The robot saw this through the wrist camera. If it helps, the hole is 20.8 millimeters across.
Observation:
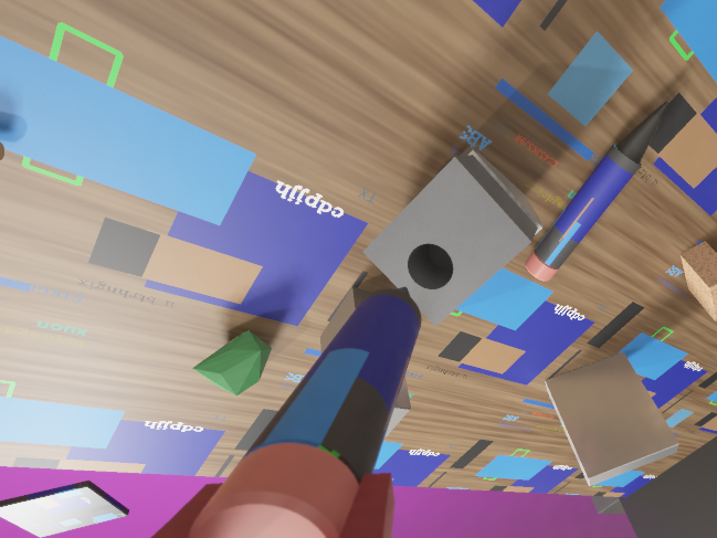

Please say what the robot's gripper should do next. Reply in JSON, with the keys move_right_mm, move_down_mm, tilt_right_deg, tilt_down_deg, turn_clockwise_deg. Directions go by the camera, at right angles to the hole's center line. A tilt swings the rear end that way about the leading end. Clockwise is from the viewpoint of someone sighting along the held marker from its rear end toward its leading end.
{"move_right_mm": -3.5, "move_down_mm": 2.6, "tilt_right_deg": -11, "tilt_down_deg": 0, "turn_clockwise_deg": 0}

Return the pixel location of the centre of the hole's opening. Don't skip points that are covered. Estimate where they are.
(430, 266)

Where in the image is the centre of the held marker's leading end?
(404, 289)

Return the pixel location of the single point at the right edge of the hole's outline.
(453, 267)

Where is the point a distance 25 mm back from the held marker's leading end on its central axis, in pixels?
(392, 312)

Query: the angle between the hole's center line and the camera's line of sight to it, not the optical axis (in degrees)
22

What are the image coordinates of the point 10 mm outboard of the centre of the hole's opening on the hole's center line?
(423, 272)

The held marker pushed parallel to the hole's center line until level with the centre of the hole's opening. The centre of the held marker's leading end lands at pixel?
(437, 261)
